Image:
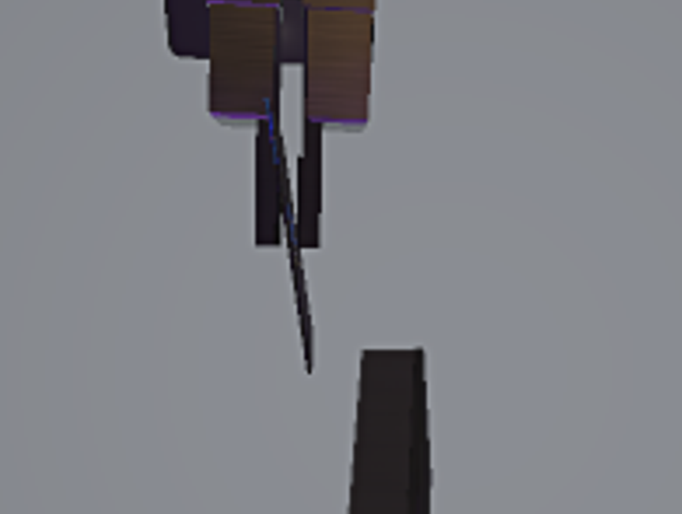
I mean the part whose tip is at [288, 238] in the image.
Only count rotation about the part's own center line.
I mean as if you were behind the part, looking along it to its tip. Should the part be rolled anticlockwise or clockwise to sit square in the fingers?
Anticlockwise

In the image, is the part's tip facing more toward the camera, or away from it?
Toward

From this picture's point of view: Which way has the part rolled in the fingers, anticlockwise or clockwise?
Anticlockwise

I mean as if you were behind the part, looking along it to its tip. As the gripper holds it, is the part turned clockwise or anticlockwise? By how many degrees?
Clockwise, 10°
